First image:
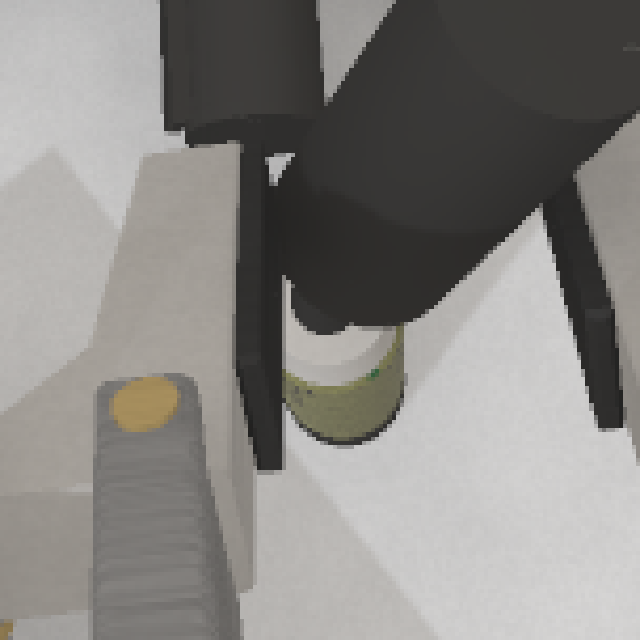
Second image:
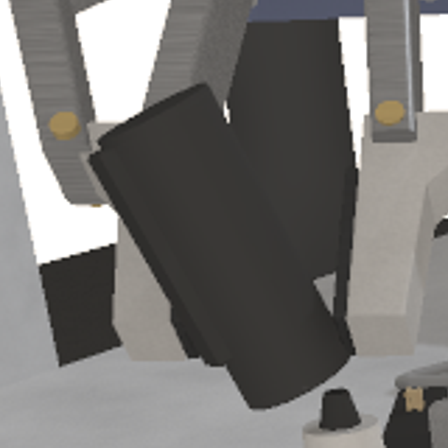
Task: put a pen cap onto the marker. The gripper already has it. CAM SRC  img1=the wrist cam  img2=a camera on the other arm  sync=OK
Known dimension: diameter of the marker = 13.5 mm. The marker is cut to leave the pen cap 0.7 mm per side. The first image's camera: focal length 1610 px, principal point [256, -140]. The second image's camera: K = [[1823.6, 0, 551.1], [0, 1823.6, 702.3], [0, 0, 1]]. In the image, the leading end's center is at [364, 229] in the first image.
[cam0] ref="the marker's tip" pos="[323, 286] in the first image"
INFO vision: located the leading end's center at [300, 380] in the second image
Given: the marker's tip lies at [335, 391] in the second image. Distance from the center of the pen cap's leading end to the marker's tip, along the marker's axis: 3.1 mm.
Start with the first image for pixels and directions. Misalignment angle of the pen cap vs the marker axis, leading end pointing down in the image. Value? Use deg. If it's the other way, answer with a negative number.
7.1
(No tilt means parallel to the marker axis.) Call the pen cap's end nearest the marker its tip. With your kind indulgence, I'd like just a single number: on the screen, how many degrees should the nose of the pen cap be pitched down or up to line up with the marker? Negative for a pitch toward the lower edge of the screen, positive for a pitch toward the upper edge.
+7.1°
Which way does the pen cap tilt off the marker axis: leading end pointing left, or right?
Left
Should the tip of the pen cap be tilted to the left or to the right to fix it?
The tip should be tilted to the right.
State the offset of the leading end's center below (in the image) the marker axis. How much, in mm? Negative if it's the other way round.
-4
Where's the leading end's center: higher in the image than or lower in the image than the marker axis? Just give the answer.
Higher
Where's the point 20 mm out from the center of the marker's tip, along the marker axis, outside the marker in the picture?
[311, 234]
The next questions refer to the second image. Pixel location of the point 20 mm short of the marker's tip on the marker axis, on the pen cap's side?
[317, 263]
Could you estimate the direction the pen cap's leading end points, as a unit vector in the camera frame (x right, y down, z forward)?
[0.42, 0.79, 0.44]
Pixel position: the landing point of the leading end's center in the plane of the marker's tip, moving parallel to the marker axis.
[303, 400]
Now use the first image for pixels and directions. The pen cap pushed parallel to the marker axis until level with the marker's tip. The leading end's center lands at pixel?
[365, 237]
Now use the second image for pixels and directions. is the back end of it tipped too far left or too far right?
left
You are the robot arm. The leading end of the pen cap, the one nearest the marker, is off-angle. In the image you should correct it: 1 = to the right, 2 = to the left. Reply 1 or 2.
2
